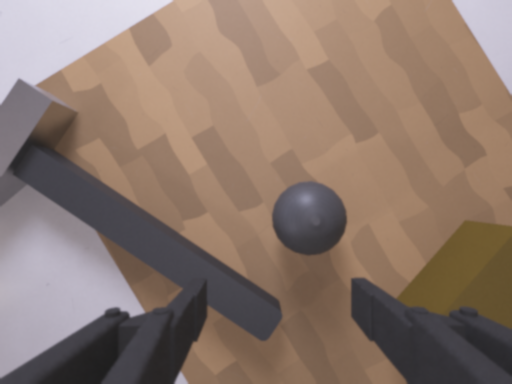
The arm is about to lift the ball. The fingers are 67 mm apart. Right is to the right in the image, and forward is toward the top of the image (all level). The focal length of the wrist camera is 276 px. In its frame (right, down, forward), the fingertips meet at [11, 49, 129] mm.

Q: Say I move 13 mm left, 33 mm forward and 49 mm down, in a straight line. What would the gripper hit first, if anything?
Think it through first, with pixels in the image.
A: Path of the gripper's tip: [279, 297] to [253, 218]
Height above the table: 93 mm to 44 mm
After 51 mm, a finger hits the ball at [312, 221].
Answer: The ball
